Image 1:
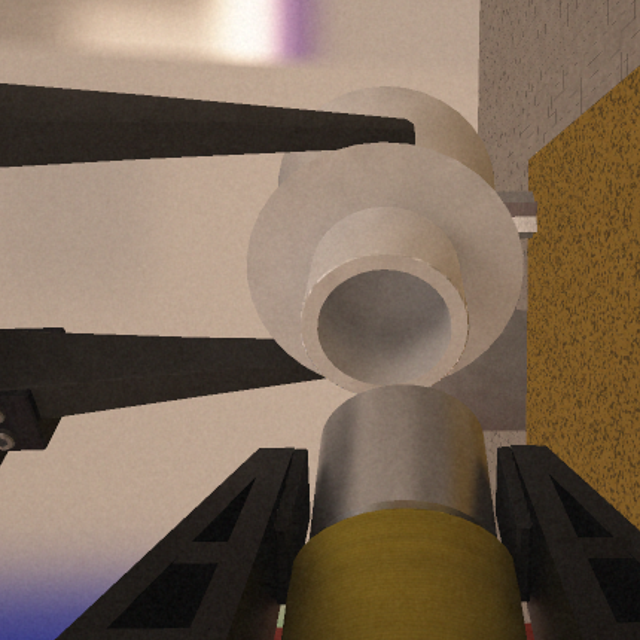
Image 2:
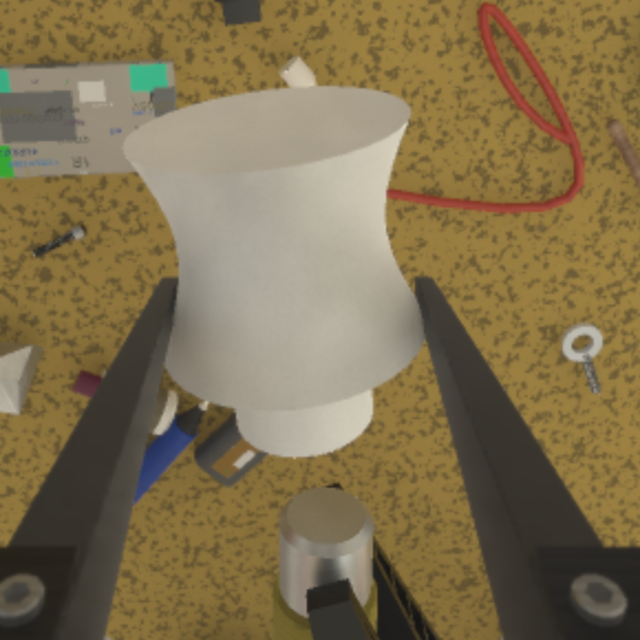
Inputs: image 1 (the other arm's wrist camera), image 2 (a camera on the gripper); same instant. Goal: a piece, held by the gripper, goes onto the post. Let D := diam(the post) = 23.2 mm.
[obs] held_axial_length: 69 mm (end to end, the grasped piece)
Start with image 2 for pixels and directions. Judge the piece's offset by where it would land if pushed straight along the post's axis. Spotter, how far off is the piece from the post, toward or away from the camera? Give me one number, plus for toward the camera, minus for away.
+3 mm
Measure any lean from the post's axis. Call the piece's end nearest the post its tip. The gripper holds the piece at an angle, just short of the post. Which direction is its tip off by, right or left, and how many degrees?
Right, 7 degrees
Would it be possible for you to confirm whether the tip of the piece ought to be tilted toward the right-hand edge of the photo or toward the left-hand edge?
It ought to be tilted toward the left-hand edge.
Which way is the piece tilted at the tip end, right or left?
Right
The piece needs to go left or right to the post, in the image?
Right
